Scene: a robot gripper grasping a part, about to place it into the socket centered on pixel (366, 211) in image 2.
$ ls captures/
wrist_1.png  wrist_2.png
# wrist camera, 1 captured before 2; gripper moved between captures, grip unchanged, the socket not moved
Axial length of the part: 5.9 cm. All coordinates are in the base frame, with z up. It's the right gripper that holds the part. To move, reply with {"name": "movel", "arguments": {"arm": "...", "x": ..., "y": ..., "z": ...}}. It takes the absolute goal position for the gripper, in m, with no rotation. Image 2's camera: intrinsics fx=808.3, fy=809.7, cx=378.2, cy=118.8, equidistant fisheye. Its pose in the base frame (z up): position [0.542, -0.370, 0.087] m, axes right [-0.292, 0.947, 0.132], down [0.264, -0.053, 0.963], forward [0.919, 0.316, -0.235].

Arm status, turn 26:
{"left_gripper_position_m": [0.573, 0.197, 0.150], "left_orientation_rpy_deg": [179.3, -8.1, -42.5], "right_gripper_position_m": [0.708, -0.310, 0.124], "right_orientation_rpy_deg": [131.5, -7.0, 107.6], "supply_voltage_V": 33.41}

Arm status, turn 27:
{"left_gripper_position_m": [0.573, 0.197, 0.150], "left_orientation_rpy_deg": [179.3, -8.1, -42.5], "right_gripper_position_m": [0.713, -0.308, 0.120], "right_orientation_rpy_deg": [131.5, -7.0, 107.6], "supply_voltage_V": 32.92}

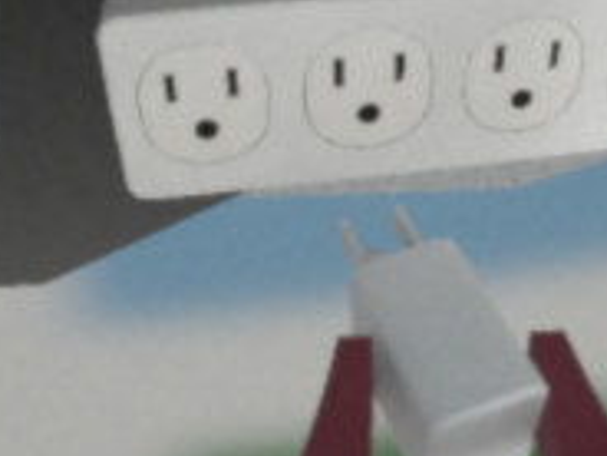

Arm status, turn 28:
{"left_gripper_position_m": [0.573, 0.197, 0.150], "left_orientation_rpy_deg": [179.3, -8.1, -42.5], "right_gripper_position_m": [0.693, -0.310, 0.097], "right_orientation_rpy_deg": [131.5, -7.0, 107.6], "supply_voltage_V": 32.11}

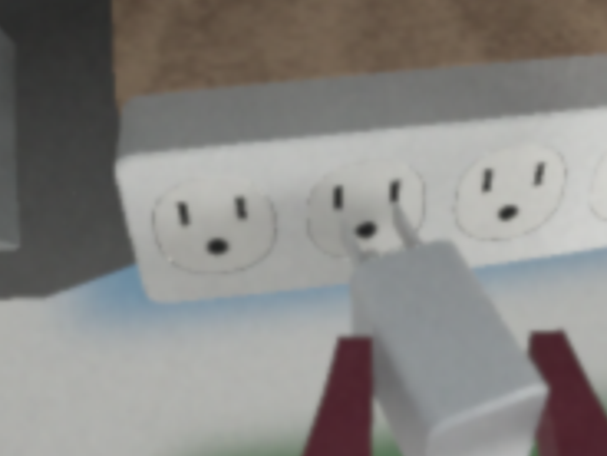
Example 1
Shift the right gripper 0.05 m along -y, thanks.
{"name": "movel", "arguments": {"arm": "right", "x": 0.693, "y": -0.360, "z": 0.097}}

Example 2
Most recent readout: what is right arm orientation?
[131.5, -7.0, 107.6]
